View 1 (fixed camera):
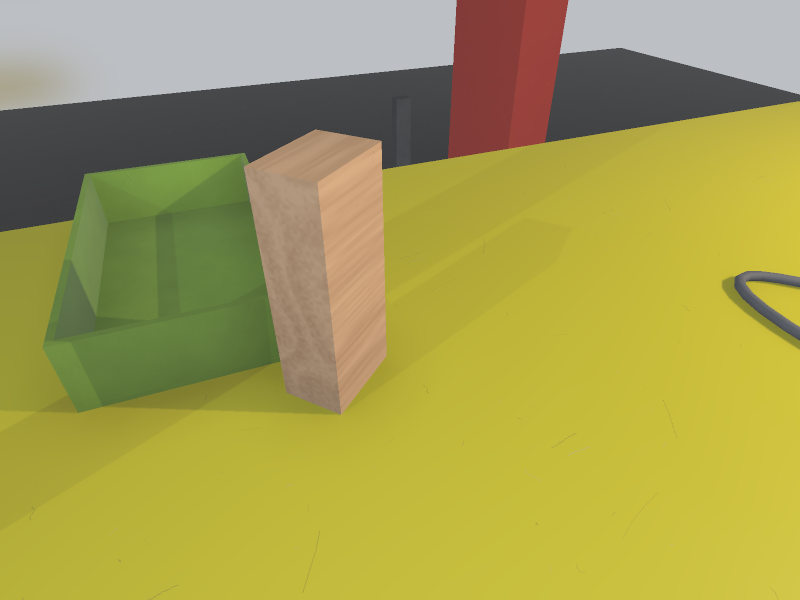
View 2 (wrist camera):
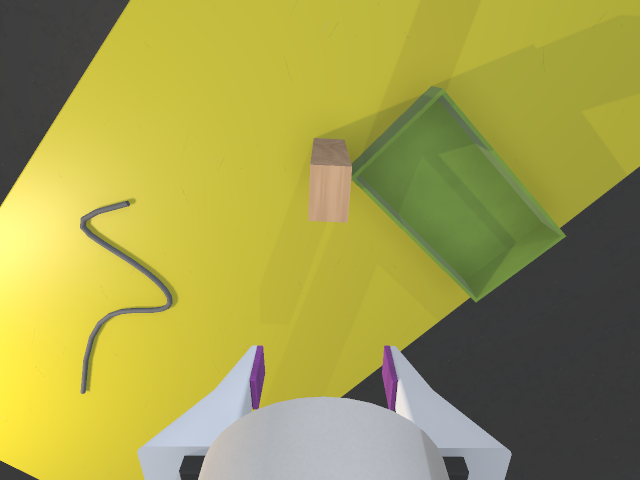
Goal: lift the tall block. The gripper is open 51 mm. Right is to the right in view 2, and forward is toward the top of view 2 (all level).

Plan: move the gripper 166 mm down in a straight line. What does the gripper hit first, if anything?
Nothing
